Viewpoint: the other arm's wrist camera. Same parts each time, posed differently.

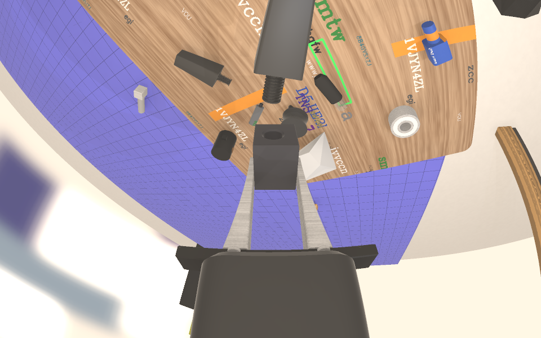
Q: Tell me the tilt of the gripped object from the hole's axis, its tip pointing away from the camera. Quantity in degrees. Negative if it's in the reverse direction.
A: 5
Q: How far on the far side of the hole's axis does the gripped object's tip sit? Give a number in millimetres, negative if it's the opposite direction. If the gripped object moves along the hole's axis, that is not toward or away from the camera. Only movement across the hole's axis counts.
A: -4.6

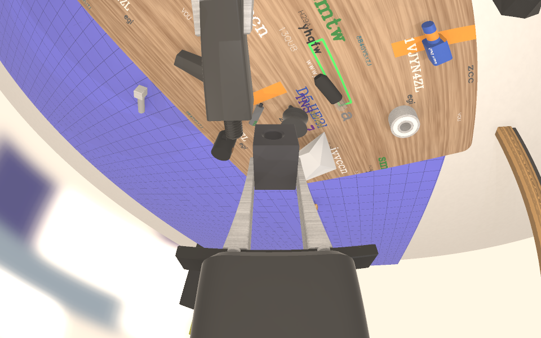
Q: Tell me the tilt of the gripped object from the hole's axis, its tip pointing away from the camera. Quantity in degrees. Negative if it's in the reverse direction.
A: 9
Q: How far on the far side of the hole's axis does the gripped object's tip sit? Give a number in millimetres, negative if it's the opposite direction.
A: -2.3
